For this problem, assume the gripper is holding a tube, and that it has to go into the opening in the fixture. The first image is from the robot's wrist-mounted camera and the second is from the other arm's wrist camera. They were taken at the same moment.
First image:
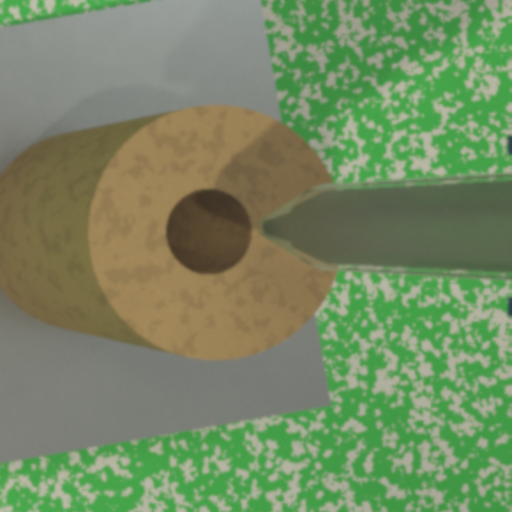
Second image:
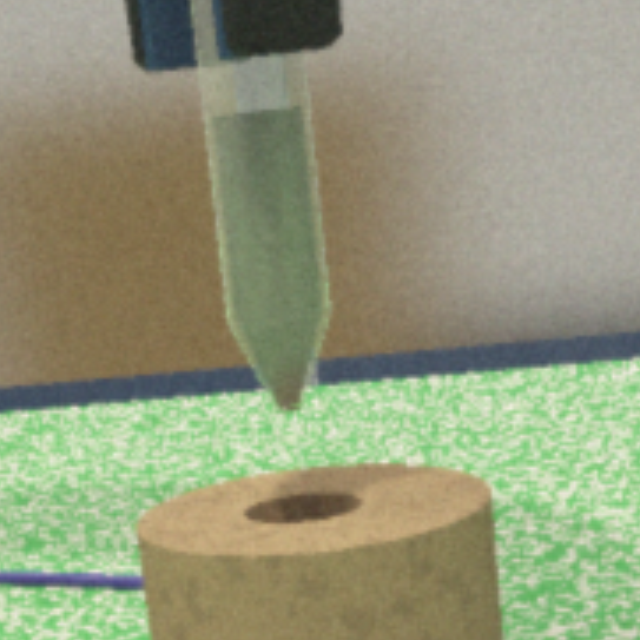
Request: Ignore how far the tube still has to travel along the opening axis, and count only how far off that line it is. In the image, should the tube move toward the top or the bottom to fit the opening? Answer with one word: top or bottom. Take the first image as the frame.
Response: bottom
